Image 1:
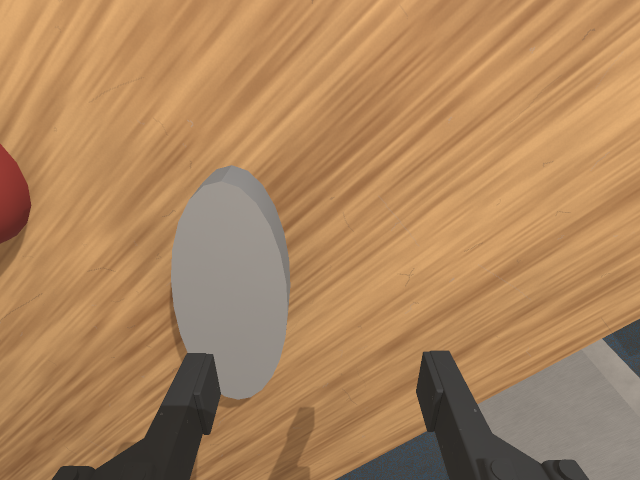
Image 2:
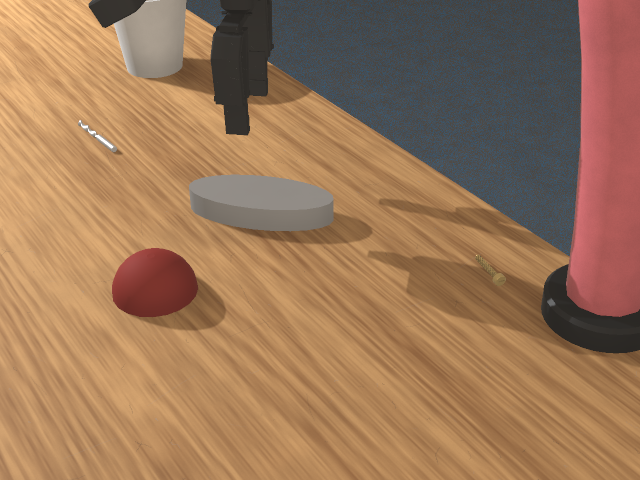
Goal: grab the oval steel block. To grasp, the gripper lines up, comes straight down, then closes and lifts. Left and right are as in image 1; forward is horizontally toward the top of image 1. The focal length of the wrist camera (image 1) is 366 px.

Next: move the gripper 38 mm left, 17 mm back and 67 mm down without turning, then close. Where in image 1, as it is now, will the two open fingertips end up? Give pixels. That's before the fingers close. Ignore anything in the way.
(178, 292) and (308, 290)

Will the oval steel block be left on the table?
No

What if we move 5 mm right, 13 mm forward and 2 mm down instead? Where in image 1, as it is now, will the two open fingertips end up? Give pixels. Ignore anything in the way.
(228, 339) and (436, 337)

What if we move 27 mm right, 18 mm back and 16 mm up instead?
(299, 455) and (509, 452)
